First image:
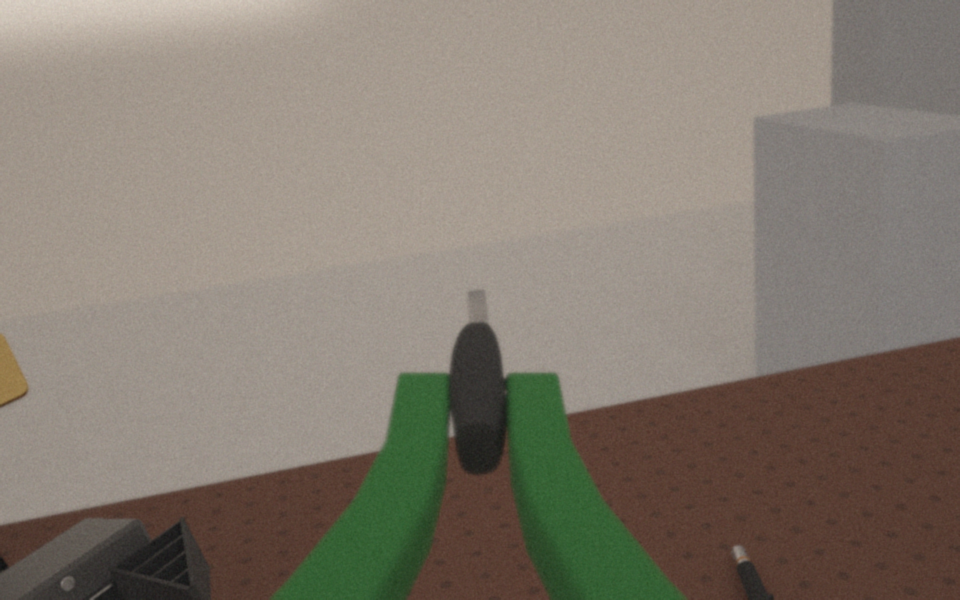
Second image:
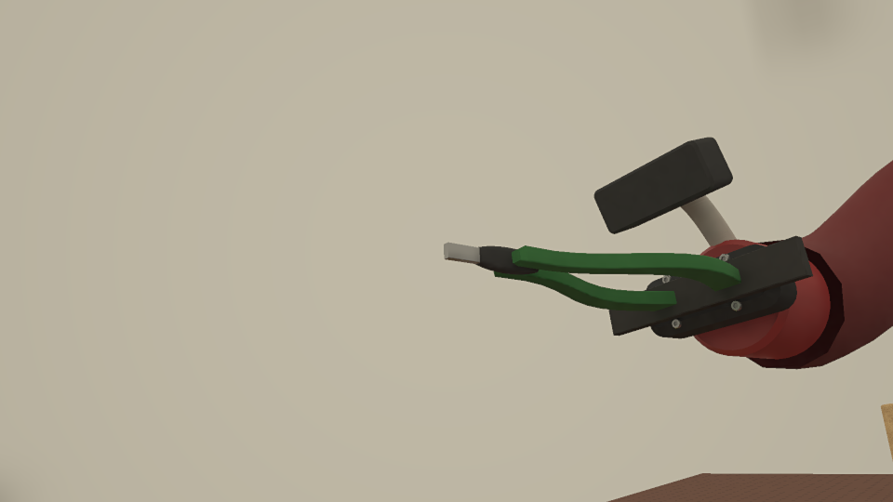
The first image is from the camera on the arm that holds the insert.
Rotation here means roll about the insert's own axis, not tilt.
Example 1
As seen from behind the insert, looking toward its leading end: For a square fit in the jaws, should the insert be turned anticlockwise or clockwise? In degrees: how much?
Clockwise, 6°
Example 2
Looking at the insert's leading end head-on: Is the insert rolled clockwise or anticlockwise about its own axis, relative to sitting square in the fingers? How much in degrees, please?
Clockwise, 6°
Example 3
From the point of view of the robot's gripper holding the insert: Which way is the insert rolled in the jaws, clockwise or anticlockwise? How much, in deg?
Anticlockwise, 6°
